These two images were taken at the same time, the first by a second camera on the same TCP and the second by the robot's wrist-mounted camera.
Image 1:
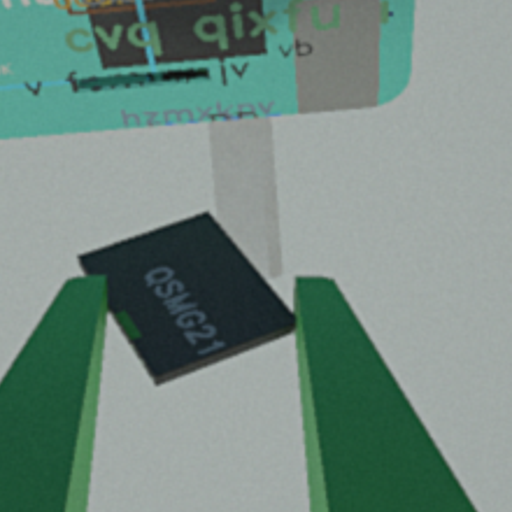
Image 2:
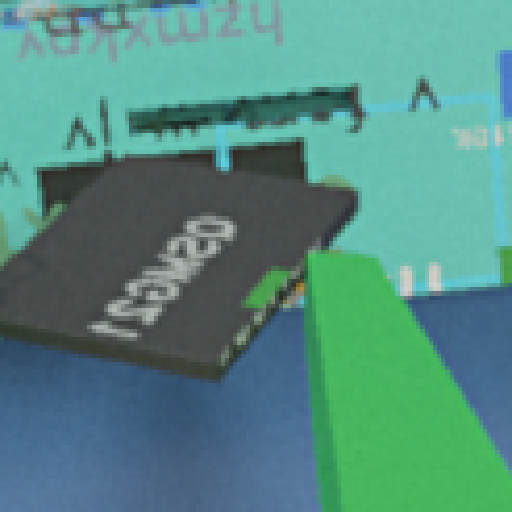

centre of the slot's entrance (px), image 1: [141, 80]
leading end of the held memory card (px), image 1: [144, 236]
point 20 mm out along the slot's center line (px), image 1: [138, 161]
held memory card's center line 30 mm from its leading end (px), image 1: [223, 345]
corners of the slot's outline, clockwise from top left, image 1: [75, 81], [206, 69], [207, 79], [78, 91]
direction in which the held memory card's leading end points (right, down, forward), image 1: [-0.44, -0.58, 0.68]
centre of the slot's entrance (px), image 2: [241, 112]
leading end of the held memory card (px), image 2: [241, 179]
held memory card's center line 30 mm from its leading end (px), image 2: [93, 334]
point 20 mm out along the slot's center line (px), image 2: [248, 146]
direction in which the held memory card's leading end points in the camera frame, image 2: [0.44, -0.47, 0.77]
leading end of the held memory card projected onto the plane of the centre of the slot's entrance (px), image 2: [230, 111]
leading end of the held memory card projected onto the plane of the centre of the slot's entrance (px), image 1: [148, 80]

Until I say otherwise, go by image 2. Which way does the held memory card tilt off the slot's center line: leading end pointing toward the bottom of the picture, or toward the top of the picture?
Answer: up

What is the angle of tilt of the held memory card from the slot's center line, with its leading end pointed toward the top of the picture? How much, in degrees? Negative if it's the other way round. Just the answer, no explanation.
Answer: 14.2

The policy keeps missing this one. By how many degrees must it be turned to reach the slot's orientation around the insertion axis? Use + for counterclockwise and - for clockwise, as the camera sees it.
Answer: 6.5°

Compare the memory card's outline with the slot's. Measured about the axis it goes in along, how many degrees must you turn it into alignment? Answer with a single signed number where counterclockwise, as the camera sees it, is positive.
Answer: +6.5 degrees

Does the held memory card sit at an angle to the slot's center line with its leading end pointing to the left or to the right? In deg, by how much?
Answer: right, 25.4°

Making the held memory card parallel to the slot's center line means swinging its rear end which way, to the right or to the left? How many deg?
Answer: right, 25.4°

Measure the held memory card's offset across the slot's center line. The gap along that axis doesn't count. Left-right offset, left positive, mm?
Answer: 1.3 mm

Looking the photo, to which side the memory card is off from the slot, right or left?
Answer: Left

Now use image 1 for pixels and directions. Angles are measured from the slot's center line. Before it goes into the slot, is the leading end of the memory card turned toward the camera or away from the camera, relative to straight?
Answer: away
